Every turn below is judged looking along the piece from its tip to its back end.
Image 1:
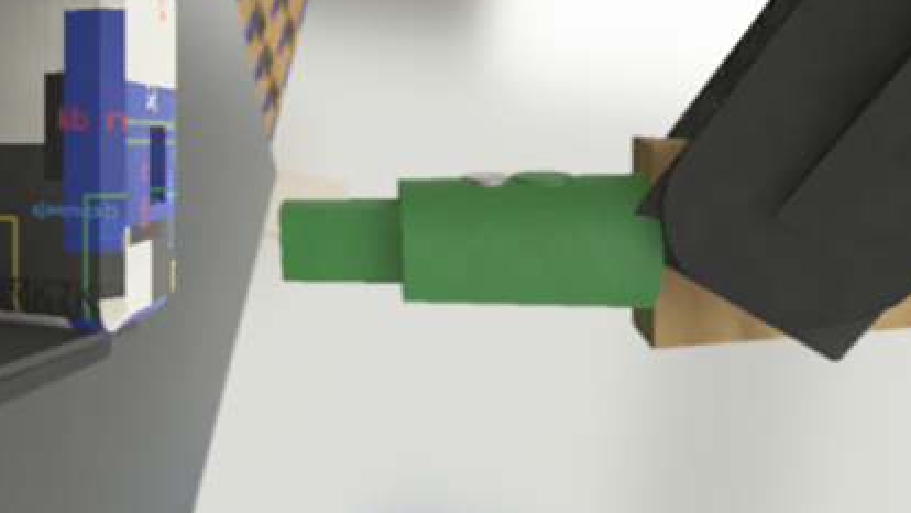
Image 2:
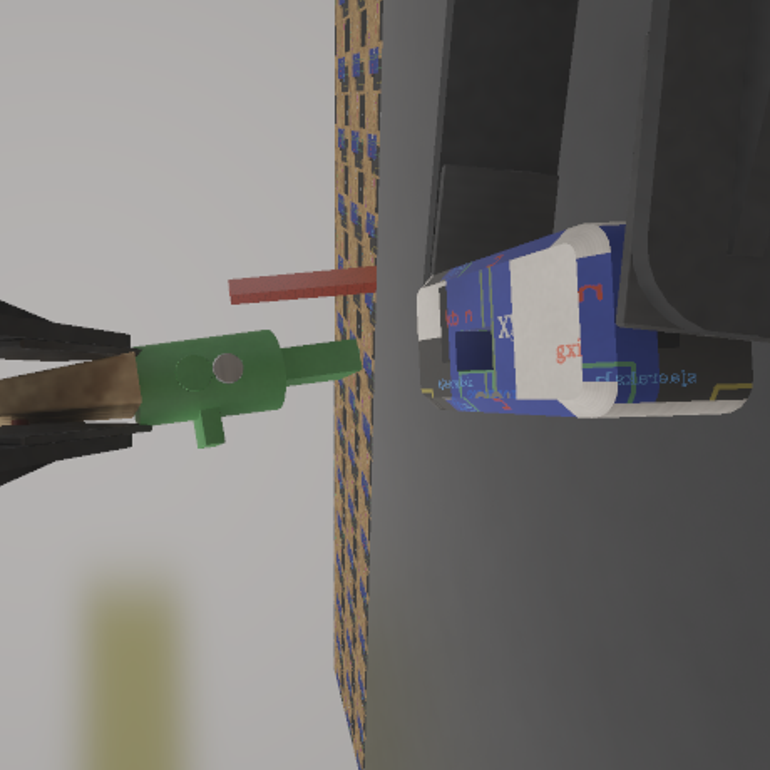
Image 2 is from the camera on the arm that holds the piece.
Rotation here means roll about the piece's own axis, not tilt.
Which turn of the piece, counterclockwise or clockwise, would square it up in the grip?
Counterclockwise
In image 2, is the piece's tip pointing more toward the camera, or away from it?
Away
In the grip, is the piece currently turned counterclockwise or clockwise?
Clockwise
